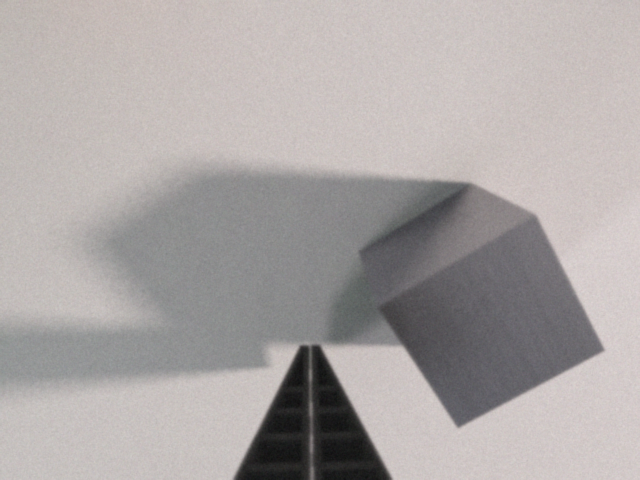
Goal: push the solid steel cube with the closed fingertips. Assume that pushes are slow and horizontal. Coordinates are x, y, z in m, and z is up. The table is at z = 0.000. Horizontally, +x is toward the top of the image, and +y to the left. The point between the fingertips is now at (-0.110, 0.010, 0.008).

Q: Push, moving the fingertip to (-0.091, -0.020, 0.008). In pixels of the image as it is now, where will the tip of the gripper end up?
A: (414, 301)

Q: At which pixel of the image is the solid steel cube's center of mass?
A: (465, 294)

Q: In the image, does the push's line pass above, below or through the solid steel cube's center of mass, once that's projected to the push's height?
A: Through it

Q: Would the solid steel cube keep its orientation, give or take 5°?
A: Yes.
